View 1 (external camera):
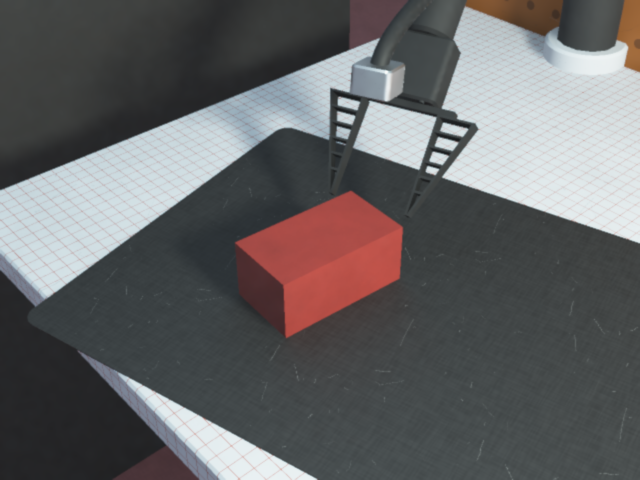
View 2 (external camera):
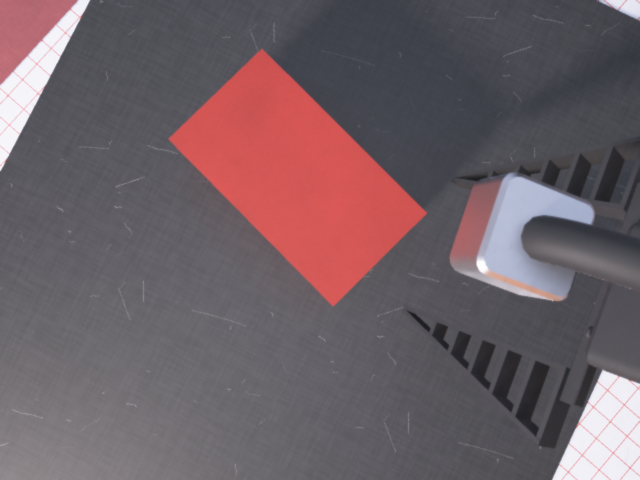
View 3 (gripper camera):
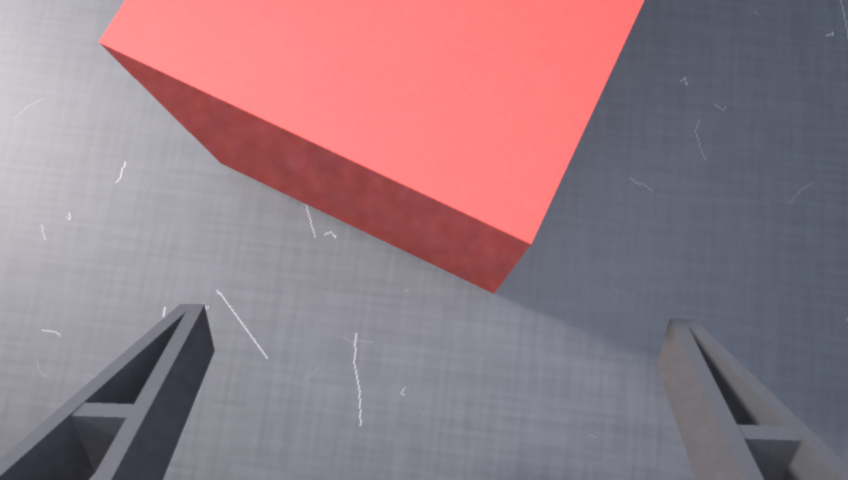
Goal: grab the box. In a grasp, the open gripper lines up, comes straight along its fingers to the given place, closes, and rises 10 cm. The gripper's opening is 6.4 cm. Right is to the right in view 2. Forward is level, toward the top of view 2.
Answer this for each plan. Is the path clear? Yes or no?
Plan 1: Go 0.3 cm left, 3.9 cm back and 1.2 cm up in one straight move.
Yes
